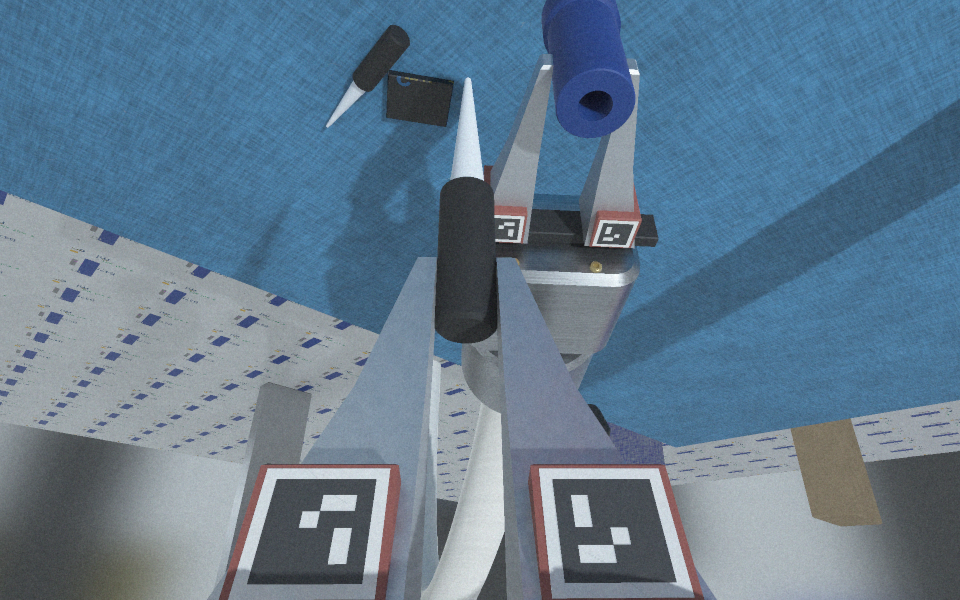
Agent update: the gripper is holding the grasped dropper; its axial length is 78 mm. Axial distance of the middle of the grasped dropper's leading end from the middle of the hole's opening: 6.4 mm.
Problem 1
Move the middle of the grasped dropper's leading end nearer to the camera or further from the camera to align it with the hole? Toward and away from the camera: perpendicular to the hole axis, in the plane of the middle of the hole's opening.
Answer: further
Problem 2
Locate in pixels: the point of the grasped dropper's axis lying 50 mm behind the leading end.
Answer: (466, 223)
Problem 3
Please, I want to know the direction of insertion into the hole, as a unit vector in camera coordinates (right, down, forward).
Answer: [0.02, -0.80, 0.60]
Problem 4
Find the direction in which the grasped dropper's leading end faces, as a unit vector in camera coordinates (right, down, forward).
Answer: [-0.01, -0.85, 0.52]
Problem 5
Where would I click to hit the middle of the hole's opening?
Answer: (595, 106)
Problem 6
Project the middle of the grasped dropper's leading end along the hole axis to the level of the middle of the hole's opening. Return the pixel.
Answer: (468, 67)
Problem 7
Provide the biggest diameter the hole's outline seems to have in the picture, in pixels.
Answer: 36 px
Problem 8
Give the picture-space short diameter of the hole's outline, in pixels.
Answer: 29 px
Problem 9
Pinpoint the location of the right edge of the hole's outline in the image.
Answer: (612, 104)
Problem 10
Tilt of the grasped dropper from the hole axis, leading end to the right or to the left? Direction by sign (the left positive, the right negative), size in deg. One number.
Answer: 1
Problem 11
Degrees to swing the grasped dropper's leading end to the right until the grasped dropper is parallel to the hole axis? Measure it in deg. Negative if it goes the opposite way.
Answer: 1
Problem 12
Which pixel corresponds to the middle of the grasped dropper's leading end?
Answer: (467, 80)
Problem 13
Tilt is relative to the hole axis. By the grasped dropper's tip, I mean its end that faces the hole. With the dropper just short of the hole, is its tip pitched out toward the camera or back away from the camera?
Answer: Out toward the camera
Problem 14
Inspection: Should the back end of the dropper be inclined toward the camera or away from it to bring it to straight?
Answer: The back end should be inclined 6° toward the camera.
